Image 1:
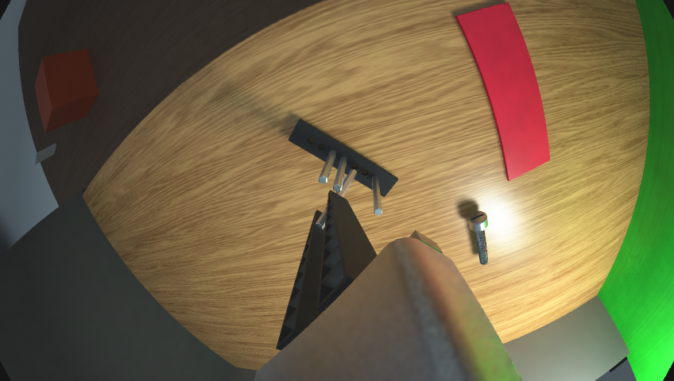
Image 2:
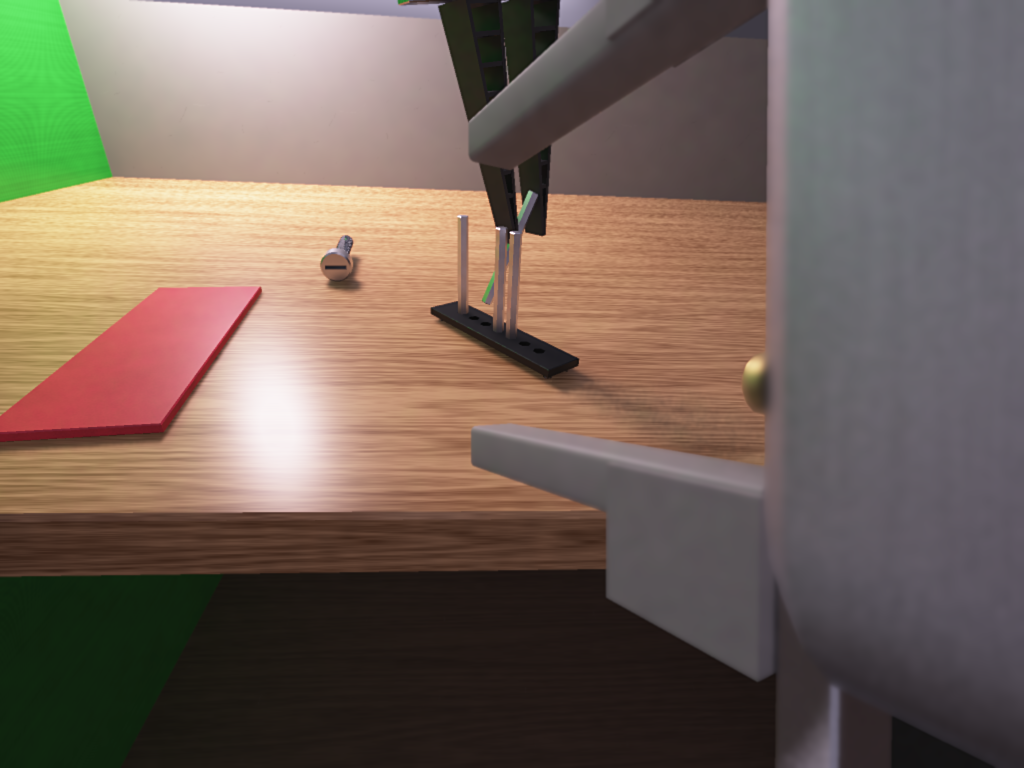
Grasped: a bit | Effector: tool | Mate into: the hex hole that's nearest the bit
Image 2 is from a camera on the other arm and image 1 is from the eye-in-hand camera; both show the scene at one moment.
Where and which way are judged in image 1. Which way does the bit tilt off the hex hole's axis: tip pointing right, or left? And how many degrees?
17.2° right
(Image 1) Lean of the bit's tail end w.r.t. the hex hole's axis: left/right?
Left
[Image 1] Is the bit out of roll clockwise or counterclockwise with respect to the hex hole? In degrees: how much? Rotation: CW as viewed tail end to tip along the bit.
Can't tell exactly from this view: probably between 29.0° clockwise and 6.0° counterclockwise. I'd look again from closer, or from another side.
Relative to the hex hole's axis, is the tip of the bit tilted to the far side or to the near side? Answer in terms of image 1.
Near side
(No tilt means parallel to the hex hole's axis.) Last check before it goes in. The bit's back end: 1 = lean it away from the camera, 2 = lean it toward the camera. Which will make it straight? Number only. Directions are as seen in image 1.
2
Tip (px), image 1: [354, 171]
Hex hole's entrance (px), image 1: [354, 166]
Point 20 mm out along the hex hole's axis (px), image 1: [353, 174]
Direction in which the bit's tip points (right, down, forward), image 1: [0.40, -0.61, 0.68]
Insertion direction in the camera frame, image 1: [0.10, -0.45, 0.89]
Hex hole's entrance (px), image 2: [485, 324]
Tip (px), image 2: [486, 302]
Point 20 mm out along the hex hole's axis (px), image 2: [486, 292]
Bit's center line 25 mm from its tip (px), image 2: [503, 263]
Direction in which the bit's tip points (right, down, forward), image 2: [-0.41, 0.85, 0.33]
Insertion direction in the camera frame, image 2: [-0.05, 0.87, 0.48]
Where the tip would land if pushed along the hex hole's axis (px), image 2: [485, 323]
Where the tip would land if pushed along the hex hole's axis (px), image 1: [354, 166]
